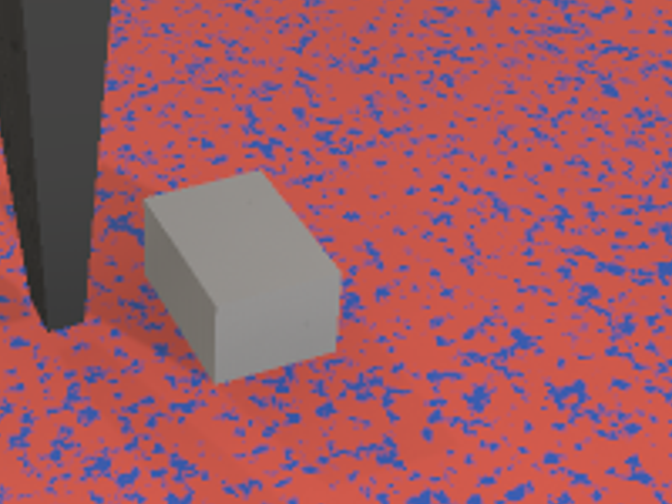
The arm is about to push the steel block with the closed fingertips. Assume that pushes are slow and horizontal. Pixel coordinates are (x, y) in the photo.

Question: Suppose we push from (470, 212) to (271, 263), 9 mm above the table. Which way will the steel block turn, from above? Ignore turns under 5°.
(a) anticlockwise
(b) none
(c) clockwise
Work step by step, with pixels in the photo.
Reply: In the photo, it goes mostly left.
The center of mass is at (238, 273).
The push's line passes through the center of mass.
Pushing left, through the center of mass, slides it with almost no turn.
Answer: b
